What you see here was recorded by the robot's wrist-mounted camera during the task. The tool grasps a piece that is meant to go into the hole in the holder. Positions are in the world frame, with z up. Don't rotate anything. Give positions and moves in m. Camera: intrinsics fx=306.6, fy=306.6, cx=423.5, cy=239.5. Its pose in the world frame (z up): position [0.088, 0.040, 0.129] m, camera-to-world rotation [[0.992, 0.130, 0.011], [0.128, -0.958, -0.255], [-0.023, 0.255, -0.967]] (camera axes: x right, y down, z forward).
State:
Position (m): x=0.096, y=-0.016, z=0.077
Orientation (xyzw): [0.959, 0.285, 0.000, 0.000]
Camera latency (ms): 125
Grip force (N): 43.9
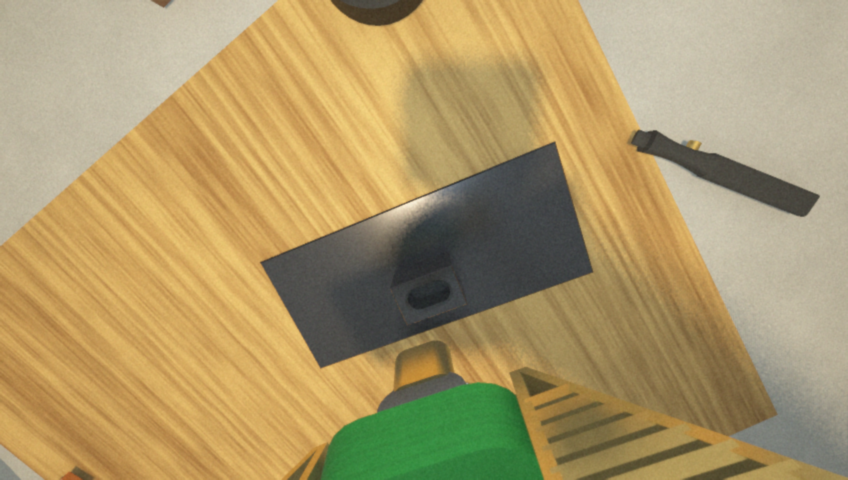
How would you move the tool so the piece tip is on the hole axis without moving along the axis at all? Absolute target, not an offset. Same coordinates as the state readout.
x=0.097, y=-0.011, z=0.077
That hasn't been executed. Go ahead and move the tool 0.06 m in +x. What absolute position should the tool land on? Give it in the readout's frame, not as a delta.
x=0.156, y=-0.016, z=0.077
